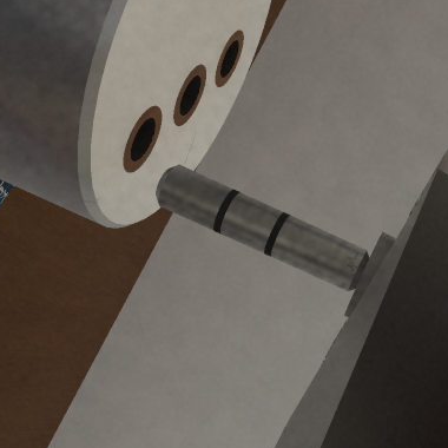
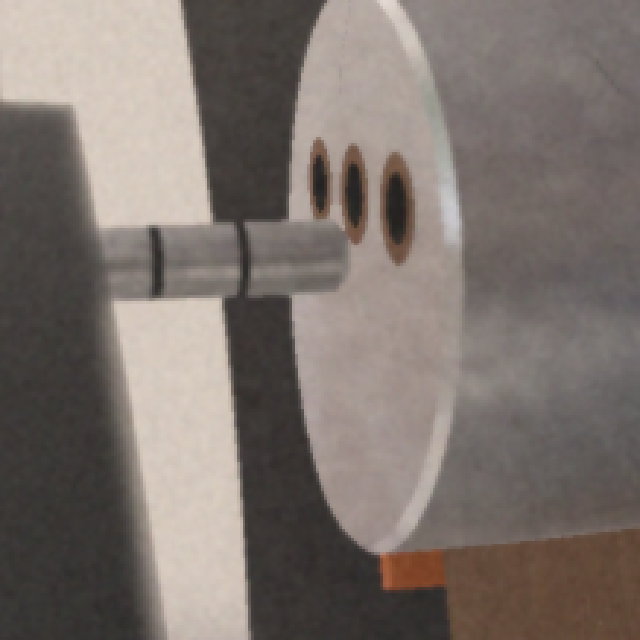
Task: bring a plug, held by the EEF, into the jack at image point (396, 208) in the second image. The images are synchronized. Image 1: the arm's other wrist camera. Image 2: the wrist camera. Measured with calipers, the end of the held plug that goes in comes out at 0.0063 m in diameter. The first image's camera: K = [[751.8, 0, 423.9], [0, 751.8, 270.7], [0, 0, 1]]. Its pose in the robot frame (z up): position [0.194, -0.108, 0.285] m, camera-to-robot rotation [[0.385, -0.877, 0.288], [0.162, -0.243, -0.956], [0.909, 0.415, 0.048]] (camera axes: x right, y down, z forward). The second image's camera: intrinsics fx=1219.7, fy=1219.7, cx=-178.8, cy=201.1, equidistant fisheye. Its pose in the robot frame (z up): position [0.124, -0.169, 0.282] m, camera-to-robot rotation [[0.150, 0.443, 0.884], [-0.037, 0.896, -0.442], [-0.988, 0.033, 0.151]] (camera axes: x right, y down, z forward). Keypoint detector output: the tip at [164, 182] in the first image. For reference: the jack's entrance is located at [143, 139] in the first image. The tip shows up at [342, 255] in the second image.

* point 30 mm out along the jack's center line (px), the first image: [327, 223]
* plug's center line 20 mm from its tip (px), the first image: [297, 243]
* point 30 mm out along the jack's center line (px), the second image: [89, 219]
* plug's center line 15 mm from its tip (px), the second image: [176, 262]
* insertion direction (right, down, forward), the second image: [0.99, -0.03, -0.15]
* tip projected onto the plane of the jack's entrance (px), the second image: [429, 251]
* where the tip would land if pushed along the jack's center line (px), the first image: [108, 157]

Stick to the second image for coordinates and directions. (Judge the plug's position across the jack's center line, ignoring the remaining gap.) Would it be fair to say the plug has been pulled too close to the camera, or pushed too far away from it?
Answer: pulled

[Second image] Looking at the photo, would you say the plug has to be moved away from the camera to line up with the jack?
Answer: Yes

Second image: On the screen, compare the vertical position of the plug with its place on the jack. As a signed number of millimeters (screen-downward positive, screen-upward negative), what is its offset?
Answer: +4.1 mm

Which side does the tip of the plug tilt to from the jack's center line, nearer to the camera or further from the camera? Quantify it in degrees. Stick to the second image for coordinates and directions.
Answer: 0°

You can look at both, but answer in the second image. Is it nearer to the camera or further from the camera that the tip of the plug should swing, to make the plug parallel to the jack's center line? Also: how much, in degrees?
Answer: 0°
